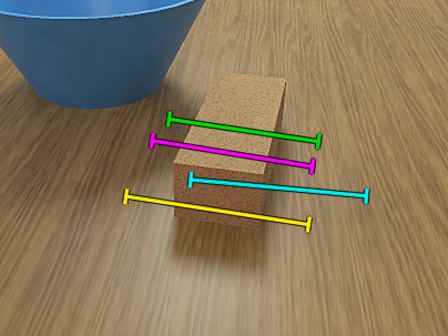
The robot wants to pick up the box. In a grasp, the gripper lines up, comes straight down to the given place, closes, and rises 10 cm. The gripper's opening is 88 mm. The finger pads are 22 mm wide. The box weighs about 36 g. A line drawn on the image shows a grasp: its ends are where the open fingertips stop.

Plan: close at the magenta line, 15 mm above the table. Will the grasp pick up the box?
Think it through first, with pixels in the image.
Open fingertips: (152, 140) and (312, 166)
Way in: clear.
The fingers overlap it by 17 mm from their tips.
Width at the pads: 42 mm
Once gripped, the pads press on it head-on.
Weight: about 36 g
Center of mass: (236, 140), 13 mm horizontally from the middle of where it's gripped
The pads can hold that.
Answer: Yes.
